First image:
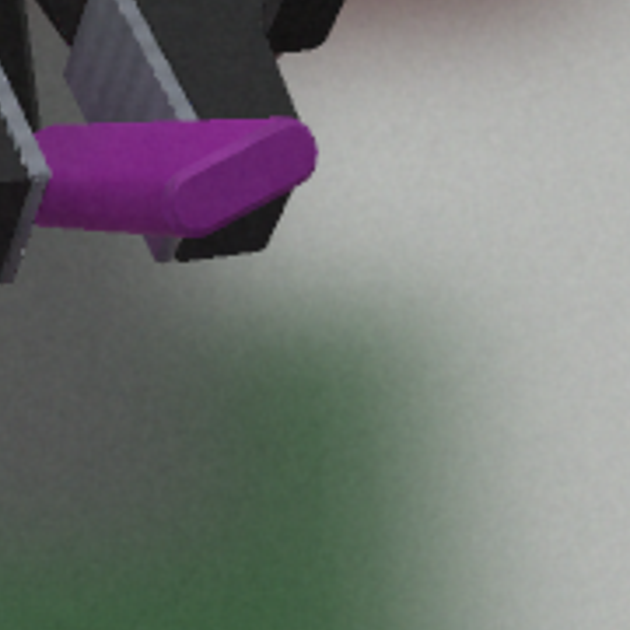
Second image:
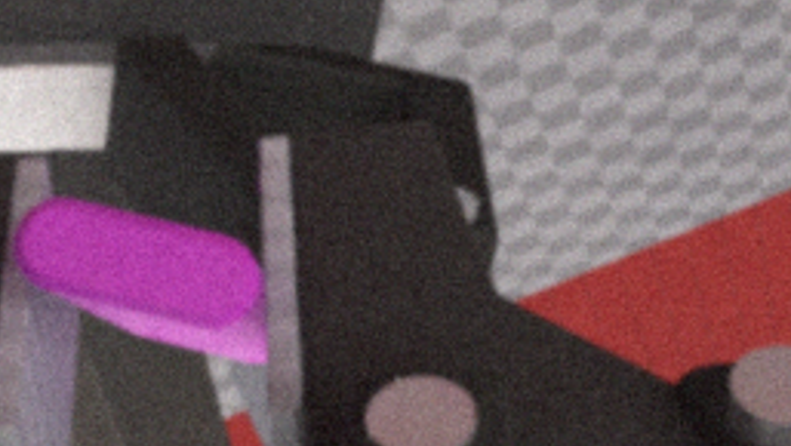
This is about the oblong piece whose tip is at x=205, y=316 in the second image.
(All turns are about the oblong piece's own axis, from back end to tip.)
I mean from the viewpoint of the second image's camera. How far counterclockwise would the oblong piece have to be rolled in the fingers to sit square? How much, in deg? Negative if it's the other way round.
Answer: 19
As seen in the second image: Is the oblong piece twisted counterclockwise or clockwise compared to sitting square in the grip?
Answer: clockwise
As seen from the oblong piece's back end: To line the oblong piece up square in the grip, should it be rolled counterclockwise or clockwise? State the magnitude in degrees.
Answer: counterclockwise, 19°
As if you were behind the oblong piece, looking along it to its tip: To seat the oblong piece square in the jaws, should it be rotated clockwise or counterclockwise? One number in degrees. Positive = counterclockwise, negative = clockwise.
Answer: 19
